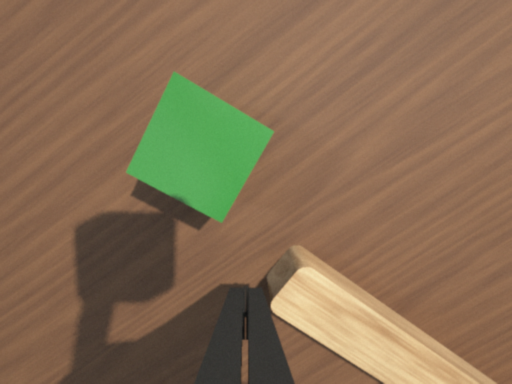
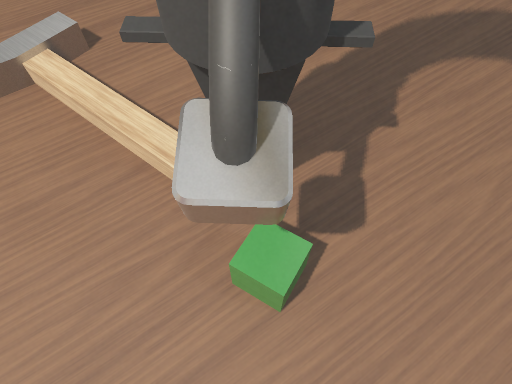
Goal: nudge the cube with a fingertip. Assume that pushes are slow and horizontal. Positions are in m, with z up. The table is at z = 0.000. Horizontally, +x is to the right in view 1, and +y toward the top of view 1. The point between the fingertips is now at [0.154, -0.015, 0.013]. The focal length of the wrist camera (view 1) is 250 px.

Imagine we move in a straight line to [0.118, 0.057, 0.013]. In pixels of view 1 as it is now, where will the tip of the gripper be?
[160, 148]

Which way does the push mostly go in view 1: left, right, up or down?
up

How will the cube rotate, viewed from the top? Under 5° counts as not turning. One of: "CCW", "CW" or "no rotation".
CW

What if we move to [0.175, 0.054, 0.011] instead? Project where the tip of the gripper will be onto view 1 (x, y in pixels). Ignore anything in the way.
[294, 155]
